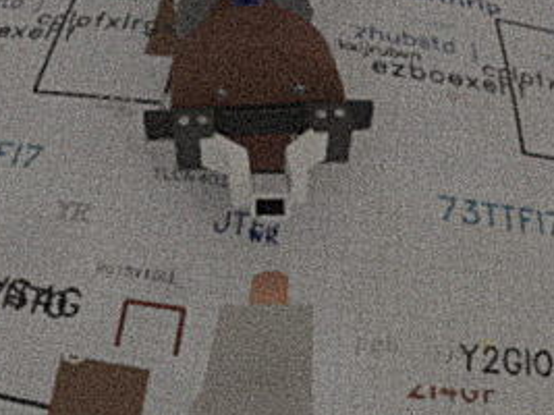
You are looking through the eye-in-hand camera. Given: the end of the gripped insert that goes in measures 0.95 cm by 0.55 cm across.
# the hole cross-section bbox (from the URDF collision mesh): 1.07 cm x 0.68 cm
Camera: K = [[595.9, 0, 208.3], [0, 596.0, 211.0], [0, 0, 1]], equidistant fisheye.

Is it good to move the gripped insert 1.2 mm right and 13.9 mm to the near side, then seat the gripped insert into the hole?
Not yet. That move goes the wrong way. Swing the gripped insert's back end 6° right, pivoting on its leading end. Twist it 4° clockwise, as seen from its back end. Shift the gripped insert 1.2 mm right and 13.9 mm to the far side. Then push it straight in.
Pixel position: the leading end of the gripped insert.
(272, 275)
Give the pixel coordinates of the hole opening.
(270, 207)
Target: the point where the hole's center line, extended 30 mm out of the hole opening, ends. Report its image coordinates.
(273, 246)
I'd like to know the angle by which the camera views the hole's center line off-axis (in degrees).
27°
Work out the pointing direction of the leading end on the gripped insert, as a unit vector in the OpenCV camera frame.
[0.15, -0.45, 0.88]
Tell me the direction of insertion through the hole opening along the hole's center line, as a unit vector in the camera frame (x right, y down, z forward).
[0.05, -0.45, 0.89]
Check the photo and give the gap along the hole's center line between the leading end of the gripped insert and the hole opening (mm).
68.7 mm
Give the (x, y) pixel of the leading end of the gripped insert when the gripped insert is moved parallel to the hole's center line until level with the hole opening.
(263, 174)
